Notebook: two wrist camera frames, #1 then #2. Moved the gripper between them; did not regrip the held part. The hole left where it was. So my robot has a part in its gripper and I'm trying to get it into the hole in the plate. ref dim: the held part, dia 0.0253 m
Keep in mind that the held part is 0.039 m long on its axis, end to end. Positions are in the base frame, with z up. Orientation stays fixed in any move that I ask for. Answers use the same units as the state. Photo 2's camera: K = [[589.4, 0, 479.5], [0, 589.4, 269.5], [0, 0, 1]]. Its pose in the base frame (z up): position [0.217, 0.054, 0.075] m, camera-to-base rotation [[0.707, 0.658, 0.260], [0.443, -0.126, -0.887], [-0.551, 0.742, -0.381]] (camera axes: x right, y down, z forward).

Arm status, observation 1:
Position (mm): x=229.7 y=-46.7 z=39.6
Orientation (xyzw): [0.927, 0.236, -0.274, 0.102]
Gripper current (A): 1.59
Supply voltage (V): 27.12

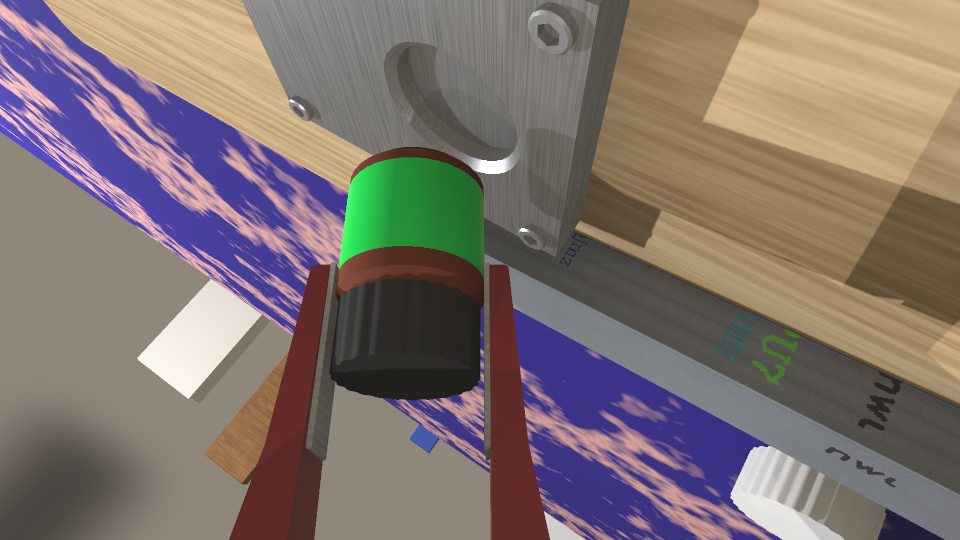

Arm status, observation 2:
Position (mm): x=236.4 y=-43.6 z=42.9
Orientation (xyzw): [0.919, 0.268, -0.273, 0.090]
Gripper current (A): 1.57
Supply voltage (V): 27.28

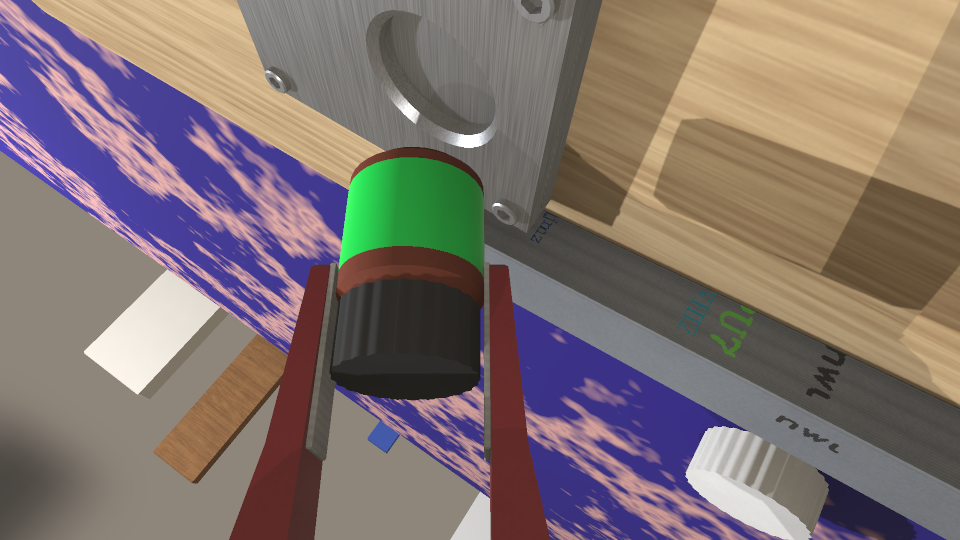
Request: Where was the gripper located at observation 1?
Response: x=229.7 y=-46.7 z=39.6
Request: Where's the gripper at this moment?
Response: x=236.4 y=-43.6 z=42.9
